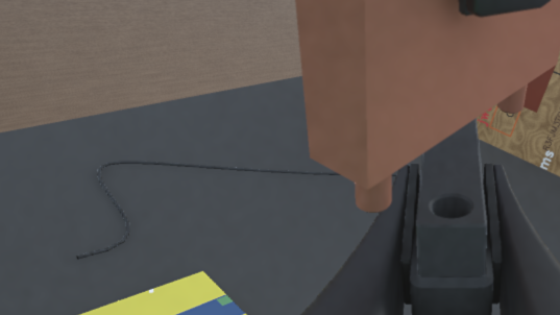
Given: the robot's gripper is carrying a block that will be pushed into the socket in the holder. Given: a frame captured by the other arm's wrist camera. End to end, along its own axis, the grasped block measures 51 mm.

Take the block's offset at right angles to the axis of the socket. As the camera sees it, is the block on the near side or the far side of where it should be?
the near side

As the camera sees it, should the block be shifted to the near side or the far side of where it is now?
the far side

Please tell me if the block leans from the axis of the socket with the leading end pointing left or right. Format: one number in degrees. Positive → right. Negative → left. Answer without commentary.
-5

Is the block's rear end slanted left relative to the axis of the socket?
no

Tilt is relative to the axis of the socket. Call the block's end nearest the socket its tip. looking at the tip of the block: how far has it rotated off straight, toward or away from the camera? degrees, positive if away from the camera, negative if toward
+6°

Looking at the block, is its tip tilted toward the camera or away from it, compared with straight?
away

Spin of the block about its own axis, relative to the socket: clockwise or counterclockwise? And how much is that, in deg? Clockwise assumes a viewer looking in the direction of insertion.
clockwise, 36 degrees

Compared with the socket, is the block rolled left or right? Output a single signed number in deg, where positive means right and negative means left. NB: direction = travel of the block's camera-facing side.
-36

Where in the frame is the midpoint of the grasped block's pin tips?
(451, 149)

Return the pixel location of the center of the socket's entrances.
(451, 146)

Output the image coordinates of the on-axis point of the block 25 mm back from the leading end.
(463, 25)

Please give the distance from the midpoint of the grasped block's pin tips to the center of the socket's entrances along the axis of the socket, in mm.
3 mm

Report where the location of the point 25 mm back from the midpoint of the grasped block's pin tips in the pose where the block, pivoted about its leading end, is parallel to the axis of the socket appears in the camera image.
(451, 20)

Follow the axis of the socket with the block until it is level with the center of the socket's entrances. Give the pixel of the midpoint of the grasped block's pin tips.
(451, 163)
